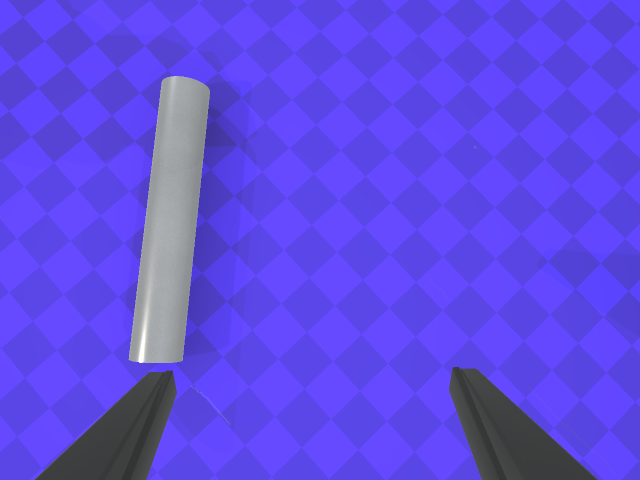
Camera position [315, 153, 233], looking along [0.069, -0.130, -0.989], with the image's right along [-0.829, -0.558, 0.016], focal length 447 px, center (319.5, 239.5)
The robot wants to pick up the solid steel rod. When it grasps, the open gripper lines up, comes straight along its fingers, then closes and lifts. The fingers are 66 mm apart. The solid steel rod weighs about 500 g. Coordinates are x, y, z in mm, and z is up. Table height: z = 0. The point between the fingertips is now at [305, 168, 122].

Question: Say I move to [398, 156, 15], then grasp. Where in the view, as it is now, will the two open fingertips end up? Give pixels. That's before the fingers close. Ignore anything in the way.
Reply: [103, 216] and [237, 215]

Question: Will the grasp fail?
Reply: No
